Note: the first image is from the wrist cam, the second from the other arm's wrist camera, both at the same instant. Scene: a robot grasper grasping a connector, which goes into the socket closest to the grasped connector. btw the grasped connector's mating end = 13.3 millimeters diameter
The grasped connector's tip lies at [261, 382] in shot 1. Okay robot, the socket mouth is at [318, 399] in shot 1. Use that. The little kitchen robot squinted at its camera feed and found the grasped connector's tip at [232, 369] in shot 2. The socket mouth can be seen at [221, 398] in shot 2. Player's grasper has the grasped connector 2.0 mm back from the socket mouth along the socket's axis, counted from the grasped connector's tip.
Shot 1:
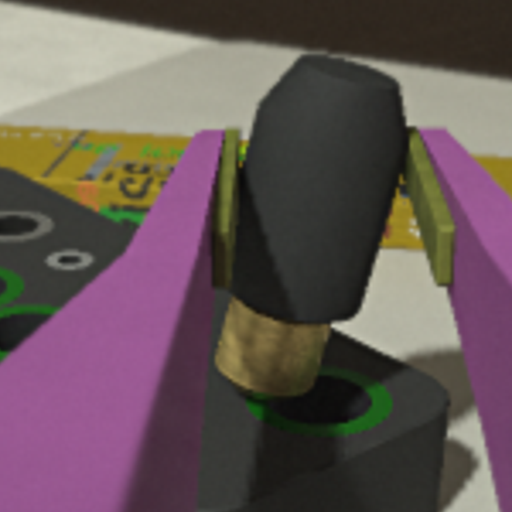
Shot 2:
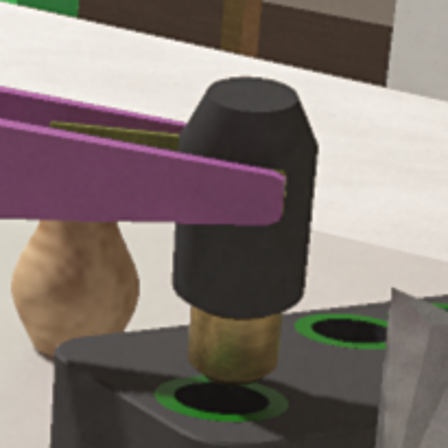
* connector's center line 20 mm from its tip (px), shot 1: [300, 244]
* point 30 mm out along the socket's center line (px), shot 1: [330, 182]
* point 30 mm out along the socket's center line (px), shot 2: [239, 193]
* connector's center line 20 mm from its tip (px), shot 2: [241, 247]
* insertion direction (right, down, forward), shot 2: [-0.08, 0.93, 0.35]
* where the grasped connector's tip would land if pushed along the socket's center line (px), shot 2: [230, 382]
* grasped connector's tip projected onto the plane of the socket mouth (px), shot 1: [260, 396]
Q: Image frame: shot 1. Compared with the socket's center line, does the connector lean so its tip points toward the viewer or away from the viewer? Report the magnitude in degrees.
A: 1° toward
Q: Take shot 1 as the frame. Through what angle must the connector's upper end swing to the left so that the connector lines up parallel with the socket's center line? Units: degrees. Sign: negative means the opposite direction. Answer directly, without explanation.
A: 12
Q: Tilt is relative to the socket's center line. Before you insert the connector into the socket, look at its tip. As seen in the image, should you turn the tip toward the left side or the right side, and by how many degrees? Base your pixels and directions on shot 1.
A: The right side, 12 degrees
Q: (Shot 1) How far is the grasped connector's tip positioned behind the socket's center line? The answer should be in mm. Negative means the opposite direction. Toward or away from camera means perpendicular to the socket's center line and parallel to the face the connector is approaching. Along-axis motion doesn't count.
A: 0.2
